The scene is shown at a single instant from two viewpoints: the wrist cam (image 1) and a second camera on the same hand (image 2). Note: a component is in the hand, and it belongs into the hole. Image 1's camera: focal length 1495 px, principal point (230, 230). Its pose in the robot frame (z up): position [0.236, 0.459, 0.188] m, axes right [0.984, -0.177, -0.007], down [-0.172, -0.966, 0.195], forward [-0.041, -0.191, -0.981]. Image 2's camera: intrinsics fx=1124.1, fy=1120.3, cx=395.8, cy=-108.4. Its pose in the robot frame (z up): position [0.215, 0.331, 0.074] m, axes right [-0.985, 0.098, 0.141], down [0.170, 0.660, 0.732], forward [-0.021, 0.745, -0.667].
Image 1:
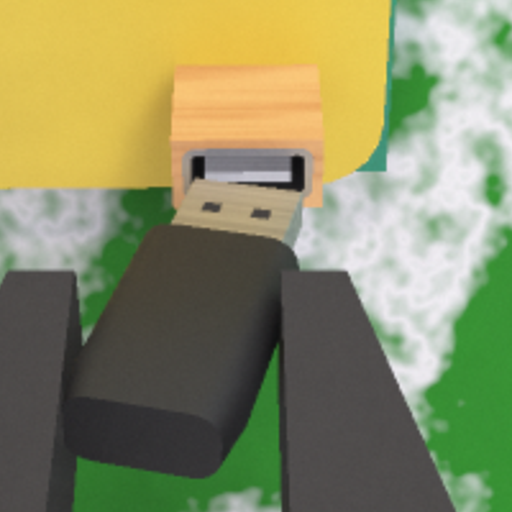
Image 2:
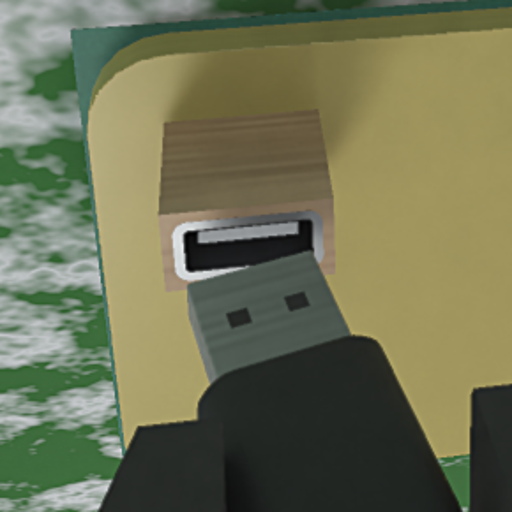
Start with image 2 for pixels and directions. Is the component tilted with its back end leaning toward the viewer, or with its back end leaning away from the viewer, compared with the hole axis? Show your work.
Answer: If it were straight, the component would be seen about 41° from end-on
It's seen about 47° from end-on
Its back end leans 47 - 41 = 6° away from the viewer, so its leading end points toward the viewer
Answer: Away
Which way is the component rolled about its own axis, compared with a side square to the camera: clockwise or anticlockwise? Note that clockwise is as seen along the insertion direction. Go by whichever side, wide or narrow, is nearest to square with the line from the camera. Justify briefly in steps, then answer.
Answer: Across its leading end, its midline runs from (186, 300) to (312, 265)
Square to the camera, that would run from (189, 311) to (310, 254)
So it's rolled about 14° clockwise
Answer: Clockwise
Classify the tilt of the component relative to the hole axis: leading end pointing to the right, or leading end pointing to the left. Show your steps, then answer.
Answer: Leading end at (250, 282)
20 mm back along its center line: (321, 463)
If it were straight, that would be at (260, 461)
The difference has a component of 61.5 px to the right
At about 13.03 px/mm, that's 61.5 / 13.03 = 4.7 mm
Its back end leans asin(4.7 / 20) = 14° that way, so its leading end points to the left
Answer: Left
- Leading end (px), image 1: (248, 202)
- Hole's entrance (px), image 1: (247, 174)
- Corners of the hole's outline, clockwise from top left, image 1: (190, 156), (304, 155), (303, 192), (191, 193)
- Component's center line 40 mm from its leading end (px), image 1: (141, 434)
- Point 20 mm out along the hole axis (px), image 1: (249, 288)
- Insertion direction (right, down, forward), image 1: [0.00, -0.60, 0.80]
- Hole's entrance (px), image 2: (249, 245)
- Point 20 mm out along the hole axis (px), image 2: (258, 407)
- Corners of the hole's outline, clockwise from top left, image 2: (182, 231), (312, 217), (314, 259), (185, 272)
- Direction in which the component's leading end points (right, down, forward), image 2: [-0.38, -0.42, 0.82]
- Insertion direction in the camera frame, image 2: [-0.16, -0.37, 0.92]
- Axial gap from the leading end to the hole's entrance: 5.2 mm
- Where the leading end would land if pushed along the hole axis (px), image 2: (248, 245)
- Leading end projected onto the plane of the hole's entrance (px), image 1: (248, 174)
